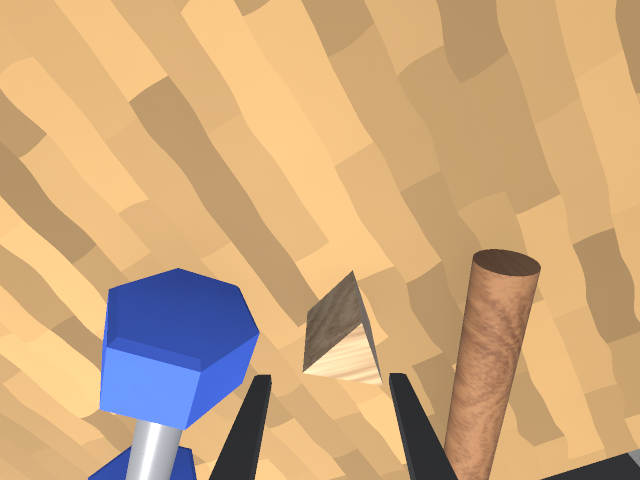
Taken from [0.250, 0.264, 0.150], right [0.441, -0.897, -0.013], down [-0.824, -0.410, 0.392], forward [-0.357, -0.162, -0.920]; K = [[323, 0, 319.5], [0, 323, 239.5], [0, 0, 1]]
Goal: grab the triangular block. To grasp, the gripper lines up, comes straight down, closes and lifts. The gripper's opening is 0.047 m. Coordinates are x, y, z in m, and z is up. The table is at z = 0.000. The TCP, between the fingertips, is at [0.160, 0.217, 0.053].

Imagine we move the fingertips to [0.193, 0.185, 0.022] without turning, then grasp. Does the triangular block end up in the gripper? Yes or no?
No
